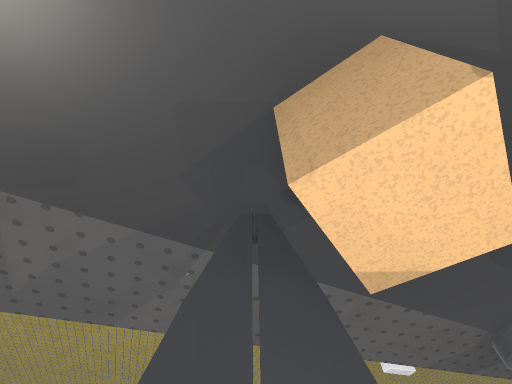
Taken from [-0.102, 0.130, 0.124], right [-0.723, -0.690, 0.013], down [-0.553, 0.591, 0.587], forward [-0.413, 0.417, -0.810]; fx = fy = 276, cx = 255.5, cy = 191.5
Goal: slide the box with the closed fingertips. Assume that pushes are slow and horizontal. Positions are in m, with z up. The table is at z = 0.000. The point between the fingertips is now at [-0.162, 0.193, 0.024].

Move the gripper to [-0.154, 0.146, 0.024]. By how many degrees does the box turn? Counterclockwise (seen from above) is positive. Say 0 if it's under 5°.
-28

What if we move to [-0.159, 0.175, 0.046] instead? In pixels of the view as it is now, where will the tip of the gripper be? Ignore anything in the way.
[280, 226]

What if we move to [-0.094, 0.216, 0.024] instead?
[93, 163]
